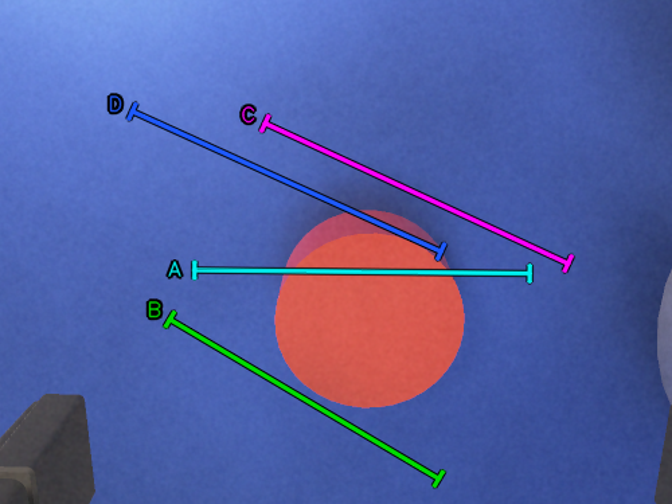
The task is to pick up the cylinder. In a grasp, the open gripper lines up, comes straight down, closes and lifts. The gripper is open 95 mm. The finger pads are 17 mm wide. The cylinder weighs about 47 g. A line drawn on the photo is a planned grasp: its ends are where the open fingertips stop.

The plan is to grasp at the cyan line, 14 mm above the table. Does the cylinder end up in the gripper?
Yes.
